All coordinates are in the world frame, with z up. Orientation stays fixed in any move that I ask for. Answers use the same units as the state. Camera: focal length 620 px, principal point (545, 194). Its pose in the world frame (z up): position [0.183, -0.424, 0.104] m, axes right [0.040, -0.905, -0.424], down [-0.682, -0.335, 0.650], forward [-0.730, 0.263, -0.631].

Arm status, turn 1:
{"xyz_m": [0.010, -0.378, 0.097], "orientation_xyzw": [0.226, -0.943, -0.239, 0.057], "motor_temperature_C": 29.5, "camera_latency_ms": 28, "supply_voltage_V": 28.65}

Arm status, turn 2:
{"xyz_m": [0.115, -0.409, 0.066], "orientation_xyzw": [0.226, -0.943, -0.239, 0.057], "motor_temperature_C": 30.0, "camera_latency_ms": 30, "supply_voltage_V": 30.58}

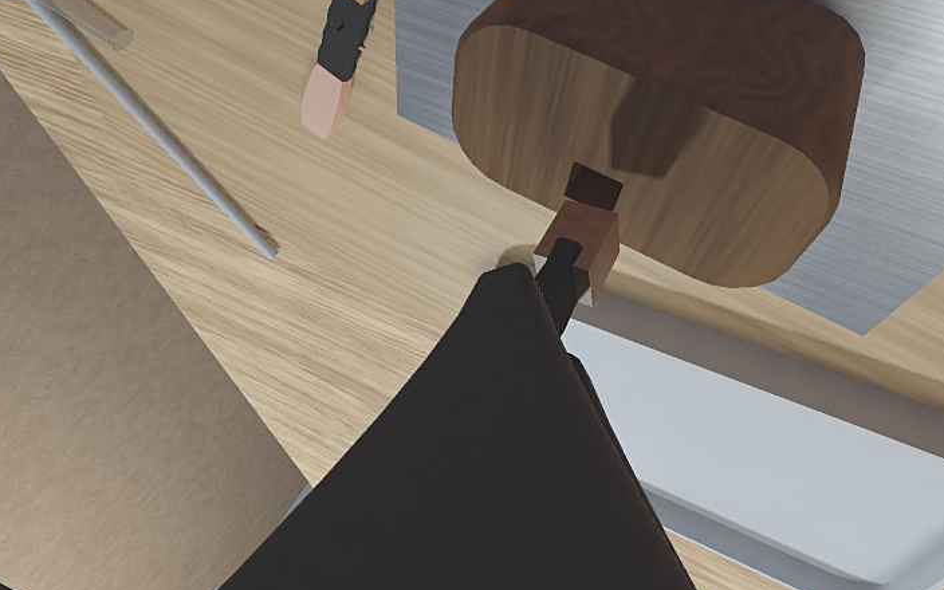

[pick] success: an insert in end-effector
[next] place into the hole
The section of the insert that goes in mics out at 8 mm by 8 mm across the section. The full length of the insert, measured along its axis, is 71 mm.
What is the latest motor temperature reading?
30.0 C

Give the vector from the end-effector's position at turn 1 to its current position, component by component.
[0.105, -0.031, -0.031]

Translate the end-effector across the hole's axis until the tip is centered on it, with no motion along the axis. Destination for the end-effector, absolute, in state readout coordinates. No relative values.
[0.113, -0.406, 0.066]
